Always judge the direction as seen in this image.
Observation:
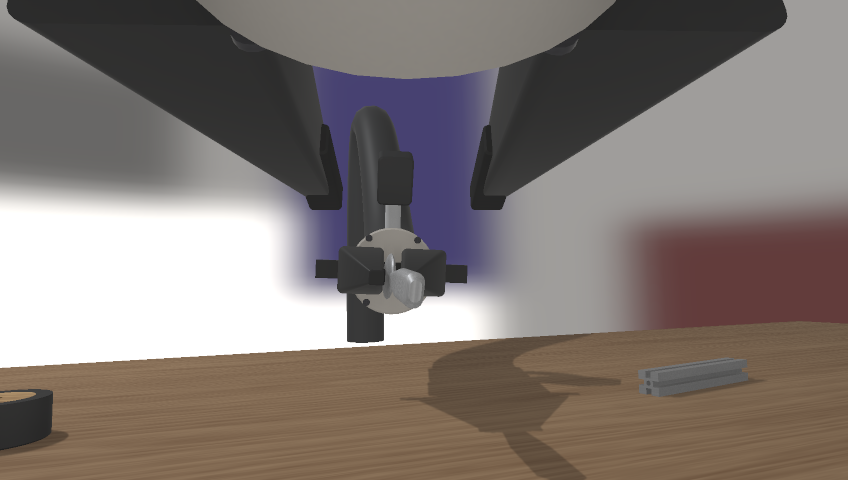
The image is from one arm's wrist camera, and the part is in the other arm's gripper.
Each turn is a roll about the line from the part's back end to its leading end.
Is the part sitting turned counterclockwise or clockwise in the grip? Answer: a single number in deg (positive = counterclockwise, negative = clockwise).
-4
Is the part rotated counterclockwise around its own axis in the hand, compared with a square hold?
no
